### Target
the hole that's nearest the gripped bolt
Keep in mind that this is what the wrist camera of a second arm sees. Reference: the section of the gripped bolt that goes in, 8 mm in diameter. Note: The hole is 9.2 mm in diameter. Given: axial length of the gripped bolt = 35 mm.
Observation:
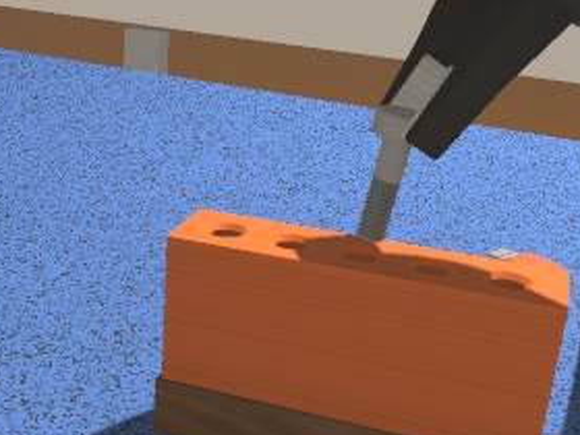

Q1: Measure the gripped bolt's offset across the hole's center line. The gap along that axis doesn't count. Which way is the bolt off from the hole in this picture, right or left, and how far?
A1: Right, 2 mm
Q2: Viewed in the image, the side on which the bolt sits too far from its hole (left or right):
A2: Right
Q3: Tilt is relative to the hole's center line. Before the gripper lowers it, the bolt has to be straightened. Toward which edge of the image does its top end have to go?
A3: Left
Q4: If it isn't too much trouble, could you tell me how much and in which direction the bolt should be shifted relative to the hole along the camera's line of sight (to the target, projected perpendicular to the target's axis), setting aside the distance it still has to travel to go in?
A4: 4 mm away from the camera
